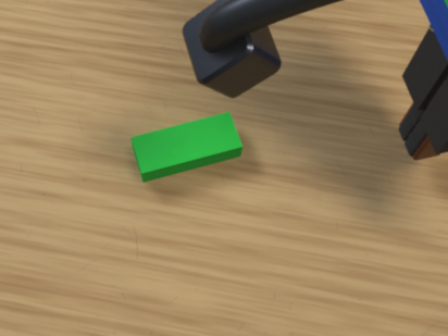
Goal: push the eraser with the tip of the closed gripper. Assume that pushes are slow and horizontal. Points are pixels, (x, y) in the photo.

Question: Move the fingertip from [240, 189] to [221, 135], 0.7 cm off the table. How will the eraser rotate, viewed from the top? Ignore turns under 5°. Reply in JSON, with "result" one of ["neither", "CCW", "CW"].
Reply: {"result": "CCW"}
